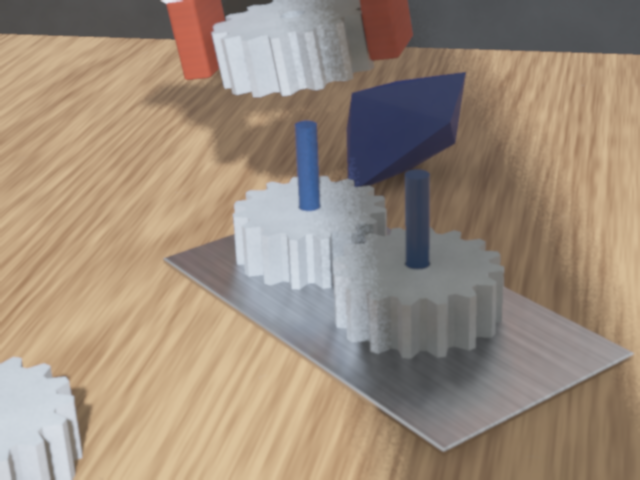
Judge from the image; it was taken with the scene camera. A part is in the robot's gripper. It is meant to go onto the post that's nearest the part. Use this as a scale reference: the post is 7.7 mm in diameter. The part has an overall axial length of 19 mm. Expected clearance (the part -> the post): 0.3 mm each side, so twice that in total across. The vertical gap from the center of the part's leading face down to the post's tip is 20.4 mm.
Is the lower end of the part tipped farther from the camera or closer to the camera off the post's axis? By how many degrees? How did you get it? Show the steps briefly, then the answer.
If it were straight, the part would be seen about 72° from end-on
It's seen about 74° from end-on
Its tail end leans 74 - 72 = 2° farther from the camera, so its lower end points closer to the camera
Answer: Closer, 2°
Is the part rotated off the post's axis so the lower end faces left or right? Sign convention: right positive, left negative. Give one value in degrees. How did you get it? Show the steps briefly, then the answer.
Lower end at (303, 68)
10 mm back along its center line: (297, 39)
If it were straight, that would be at (302, 39)
The difference has a component of 4.4 px left
At about 3.03 px/mm, that's 4.4 / 3.03 = 1.5 mm
Its tail end leans asin(1.5 / 10) = 9° that way, so its lower end points right
Answer: +9
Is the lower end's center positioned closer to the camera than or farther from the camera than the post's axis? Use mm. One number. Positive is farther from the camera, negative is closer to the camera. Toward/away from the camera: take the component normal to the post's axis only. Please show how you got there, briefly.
Lower end at (303, 68), post at (305, 124)
Gap along the axis ≈ 20.4 mm
Pushed straight on, it lands at (305, 125)
Its miss has a component of 1.4 px closer to the camera
Scale that way ≈ 1.04 px/mm
Offset = 1.4 / 1.04 = 1.3 mm
Answer: -1.3
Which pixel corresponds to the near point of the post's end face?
(306, 128)
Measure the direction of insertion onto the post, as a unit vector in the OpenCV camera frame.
[0.04, 0.90, 0.44]
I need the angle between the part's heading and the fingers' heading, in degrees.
0°
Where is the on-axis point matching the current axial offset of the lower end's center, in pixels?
(303, 67)
